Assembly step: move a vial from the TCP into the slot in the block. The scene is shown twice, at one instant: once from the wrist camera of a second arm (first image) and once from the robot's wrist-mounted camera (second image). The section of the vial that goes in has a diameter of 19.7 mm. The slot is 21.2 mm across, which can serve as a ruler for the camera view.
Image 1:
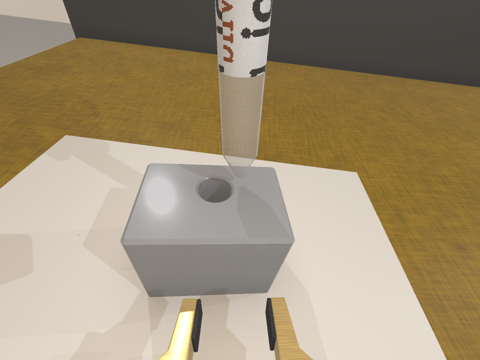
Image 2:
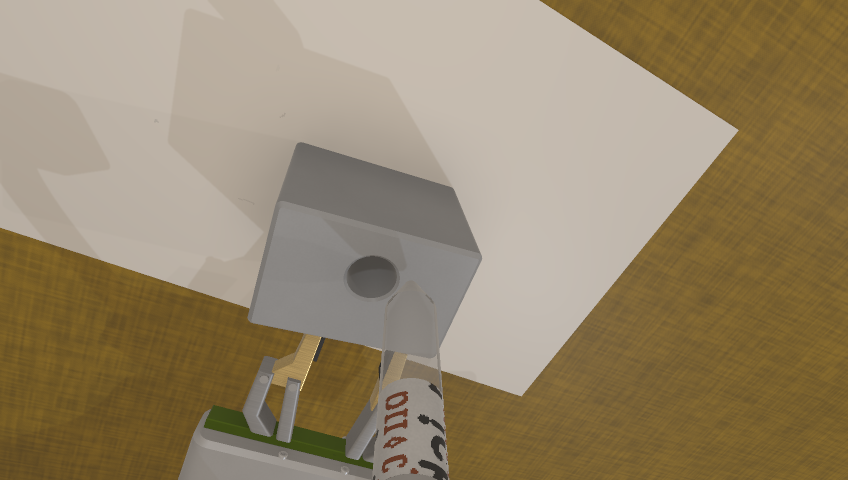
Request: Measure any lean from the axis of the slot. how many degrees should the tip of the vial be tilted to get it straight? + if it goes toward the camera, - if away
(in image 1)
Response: +2°
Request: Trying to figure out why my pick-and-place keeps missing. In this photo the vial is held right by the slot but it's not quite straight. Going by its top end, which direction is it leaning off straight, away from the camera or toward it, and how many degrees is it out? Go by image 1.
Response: Toward the camera, 2°
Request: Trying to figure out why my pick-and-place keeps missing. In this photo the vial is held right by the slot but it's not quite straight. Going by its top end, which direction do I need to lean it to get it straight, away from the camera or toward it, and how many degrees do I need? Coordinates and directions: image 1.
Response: Away from the camera, 2°
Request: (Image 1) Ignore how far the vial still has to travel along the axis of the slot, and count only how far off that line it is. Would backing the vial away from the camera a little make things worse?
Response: Yes
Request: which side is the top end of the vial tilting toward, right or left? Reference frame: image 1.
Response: left
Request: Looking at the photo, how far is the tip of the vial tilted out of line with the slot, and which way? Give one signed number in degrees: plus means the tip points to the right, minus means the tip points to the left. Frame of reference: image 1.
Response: 5°
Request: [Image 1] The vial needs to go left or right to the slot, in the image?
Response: Left
